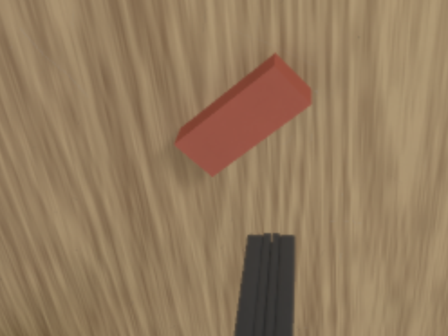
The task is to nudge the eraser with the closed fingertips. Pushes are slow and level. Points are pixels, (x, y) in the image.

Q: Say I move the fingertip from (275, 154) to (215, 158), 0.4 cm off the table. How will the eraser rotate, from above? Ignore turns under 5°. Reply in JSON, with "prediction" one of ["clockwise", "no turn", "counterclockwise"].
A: {"prediction": "clockwise"}
